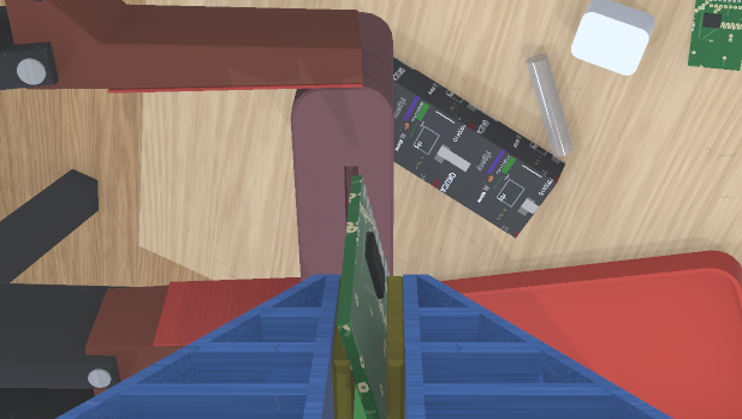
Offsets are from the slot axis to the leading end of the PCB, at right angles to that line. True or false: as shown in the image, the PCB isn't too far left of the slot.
True

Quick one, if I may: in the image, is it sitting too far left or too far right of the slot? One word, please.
right

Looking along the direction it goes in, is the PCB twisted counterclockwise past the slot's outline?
Yes.

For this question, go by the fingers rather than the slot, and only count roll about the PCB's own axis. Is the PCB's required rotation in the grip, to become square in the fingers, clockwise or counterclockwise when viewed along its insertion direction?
Clockwise

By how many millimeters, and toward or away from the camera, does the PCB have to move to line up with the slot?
13.5 mm away from the camera.

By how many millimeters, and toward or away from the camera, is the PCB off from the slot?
13.5 mm toward the camera.
